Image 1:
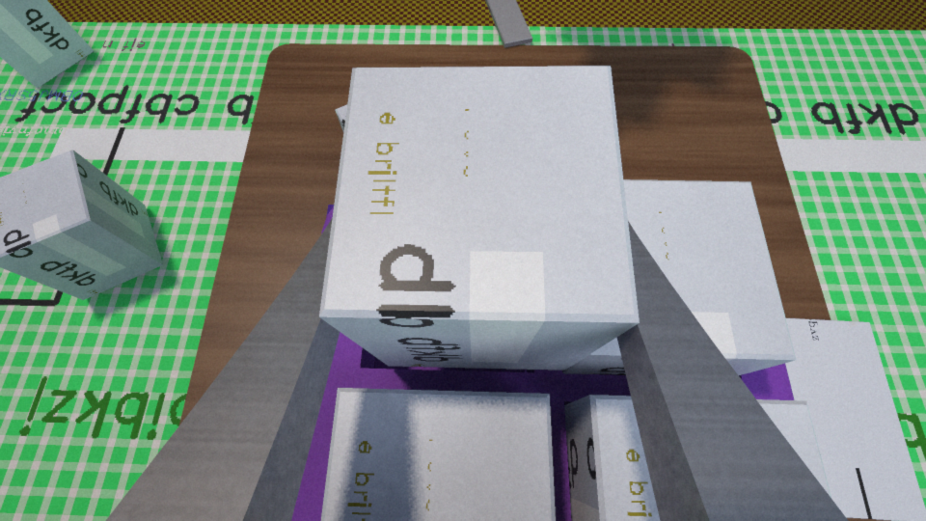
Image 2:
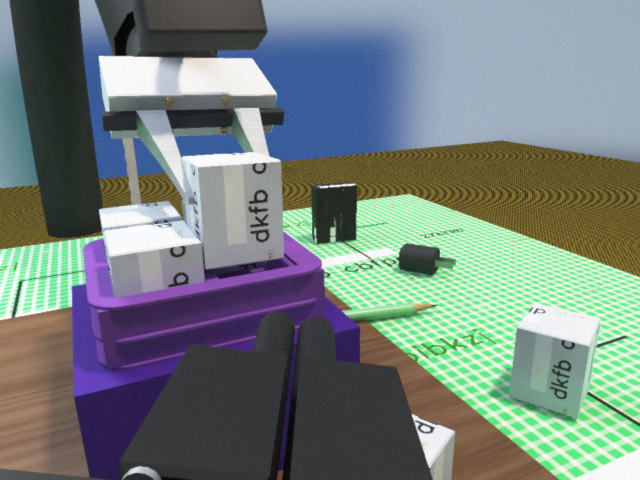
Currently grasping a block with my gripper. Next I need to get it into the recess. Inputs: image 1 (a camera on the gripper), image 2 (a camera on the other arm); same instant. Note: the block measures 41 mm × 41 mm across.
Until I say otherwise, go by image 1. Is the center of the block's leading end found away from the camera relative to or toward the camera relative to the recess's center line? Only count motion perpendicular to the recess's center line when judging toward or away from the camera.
Toward
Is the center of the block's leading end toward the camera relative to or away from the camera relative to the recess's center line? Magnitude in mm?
Toward, 0.6 mm
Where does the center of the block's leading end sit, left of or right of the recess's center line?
Right
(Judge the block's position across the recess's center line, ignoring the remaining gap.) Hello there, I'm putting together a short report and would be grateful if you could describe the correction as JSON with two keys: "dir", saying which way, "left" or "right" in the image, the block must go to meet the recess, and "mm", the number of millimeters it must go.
{"dir": "left", "mm": 6.7}
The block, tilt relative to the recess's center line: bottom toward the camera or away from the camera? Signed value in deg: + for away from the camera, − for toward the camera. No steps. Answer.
2
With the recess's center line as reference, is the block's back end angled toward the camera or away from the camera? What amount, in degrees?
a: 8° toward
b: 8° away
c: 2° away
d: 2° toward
d
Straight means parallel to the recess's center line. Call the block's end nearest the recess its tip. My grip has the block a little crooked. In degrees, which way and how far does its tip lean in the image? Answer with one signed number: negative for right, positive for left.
-2°
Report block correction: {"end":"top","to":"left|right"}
{"end":"top","to":"right"}
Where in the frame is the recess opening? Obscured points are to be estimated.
[450, 287]
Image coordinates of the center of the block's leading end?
[477, 284]
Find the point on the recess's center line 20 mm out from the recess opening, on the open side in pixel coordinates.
[448, 256]
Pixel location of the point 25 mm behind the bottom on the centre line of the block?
[477, 247]
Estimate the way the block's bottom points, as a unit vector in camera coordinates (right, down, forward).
[0.04, 0.34, 0.94]
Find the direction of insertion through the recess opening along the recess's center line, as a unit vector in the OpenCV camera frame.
[0.01, 0.38, 0.93]
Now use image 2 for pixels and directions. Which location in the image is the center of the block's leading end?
[234, 254]
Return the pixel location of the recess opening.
[247, 258]
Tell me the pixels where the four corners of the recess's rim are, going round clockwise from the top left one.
[200, 253], [271, 242], [298, 264], [219, 279]
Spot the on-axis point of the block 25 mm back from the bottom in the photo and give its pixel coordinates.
[232, 208]
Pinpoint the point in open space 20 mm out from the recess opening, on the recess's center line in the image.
[245, 223]
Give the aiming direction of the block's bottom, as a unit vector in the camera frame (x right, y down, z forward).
[0.01, 0.96, 0.27]
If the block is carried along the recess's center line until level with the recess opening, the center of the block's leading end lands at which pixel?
[235, 260]
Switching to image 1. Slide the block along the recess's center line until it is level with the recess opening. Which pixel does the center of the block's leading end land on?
[476, 289]
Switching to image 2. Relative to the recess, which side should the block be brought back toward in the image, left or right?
Right
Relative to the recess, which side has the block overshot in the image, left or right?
Left
